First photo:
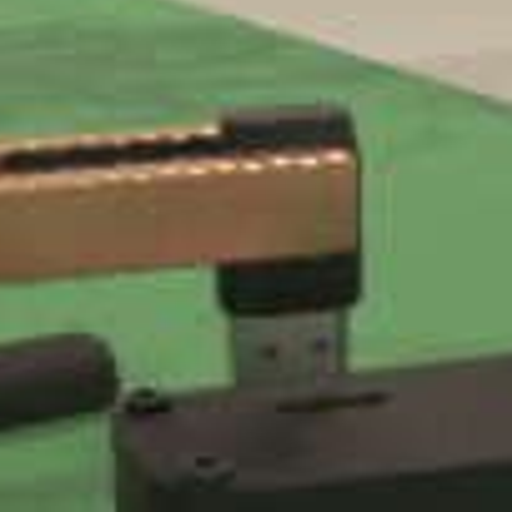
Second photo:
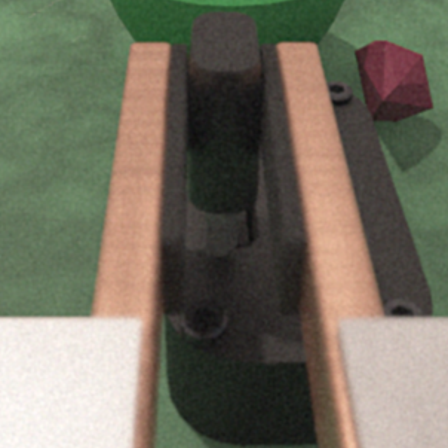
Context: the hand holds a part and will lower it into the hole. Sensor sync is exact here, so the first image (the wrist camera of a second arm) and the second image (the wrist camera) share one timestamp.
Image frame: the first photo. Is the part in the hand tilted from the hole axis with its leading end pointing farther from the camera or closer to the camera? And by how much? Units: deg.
0.0°
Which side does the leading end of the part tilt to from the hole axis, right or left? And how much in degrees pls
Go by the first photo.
0.0°
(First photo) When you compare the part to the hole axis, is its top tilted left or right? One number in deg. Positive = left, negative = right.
0.0
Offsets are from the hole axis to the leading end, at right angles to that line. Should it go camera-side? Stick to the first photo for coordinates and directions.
Yes.
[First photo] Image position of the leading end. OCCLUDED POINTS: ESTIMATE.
[290, 379]
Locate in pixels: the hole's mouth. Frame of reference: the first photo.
[333, 404]
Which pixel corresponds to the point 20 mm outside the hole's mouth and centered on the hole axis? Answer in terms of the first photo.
[331, 237]
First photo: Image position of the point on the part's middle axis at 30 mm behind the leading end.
[285, 124]
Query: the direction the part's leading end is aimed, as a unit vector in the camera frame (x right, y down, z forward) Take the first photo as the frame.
[0.04, 0.91, 0.40]
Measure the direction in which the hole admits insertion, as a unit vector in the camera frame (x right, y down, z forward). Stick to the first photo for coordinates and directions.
[0.04, 0.91, 0.40]
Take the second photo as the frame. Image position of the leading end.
[220, 221]
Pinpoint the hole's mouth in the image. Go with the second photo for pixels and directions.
[241, 213]
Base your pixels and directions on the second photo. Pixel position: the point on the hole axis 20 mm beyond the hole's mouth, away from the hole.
[246, 109]
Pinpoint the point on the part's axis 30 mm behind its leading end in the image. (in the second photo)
[224, 48]
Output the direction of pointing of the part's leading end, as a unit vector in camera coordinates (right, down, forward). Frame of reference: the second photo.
[0.00, 0.83, 0.56]
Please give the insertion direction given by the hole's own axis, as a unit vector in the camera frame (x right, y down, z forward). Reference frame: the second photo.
[0.00, 0.83, 0.56]
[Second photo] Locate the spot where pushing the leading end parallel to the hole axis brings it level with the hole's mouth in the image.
[220, 233]
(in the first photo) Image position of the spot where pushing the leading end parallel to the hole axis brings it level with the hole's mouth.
[290, 399]
